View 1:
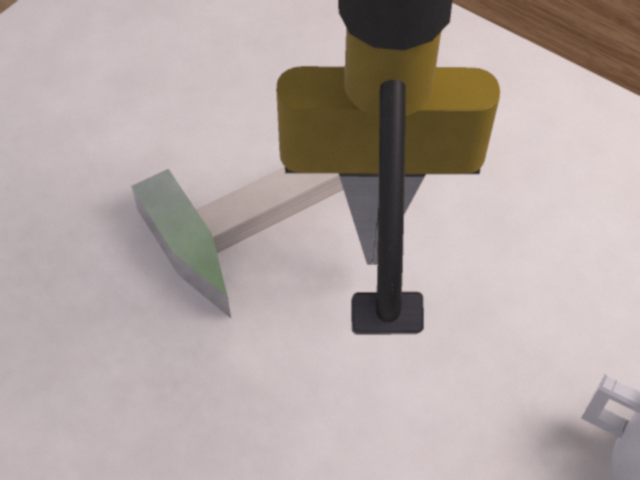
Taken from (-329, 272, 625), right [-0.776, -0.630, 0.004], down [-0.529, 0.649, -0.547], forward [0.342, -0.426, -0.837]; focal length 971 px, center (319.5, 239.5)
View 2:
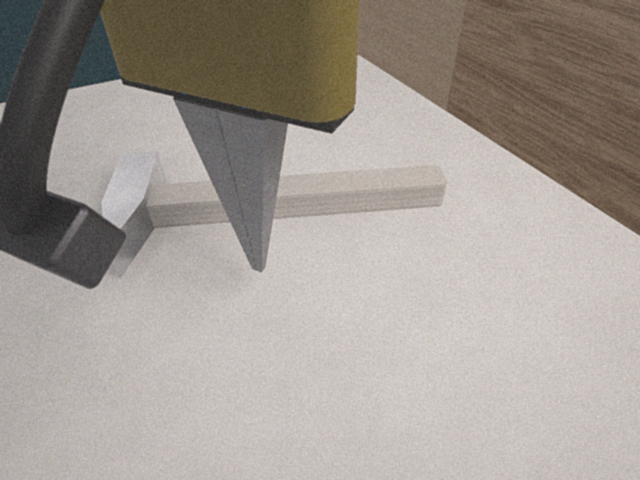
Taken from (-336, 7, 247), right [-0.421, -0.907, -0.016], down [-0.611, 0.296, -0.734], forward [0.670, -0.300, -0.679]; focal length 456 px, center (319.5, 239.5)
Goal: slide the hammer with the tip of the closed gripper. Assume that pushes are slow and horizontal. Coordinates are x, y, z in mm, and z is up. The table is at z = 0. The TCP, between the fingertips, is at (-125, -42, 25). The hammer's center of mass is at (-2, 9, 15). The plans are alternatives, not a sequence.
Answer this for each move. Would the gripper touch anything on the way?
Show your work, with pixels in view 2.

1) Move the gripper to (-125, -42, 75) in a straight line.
Path of the gripper's tip: (258, 269) to (249, 211)
Height above the table: 25 mm to 75 mm
Nothing is in the way.
Answer: No.

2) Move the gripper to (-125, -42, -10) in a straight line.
Path of the gripper's tip: (258, 269) to (264, 302)
Height above the table: 25 mm to -10 mm
After 26 mm, a finger hits the table at (260, 290).
Answer: Yes.
